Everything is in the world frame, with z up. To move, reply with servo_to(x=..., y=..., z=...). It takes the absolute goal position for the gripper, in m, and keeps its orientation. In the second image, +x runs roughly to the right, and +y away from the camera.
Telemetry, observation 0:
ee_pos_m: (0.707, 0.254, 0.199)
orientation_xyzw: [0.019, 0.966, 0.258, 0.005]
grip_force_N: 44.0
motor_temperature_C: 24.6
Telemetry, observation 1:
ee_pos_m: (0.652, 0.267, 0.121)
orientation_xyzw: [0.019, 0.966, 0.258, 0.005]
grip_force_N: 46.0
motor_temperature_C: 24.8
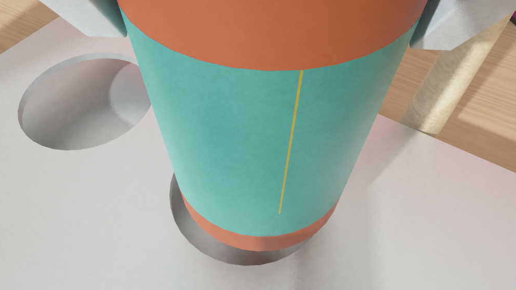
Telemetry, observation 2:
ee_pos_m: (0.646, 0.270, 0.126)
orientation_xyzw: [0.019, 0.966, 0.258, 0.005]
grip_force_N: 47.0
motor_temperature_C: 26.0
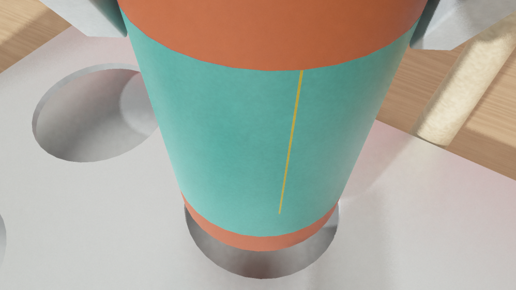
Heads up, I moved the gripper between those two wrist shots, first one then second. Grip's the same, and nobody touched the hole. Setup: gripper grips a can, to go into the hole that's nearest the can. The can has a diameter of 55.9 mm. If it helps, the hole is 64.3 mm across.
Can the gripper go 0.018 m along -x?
servo_to(x=0.628, y=0.270, z=0.126)
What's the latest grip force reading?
47.0 N
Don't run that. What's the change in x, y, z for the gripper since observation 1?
(-0.006, 0.003, 0.005)
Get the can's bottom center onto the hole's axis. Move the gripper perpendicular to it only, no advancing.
servo_to(x=0.647, y=0.273, z=0.126)
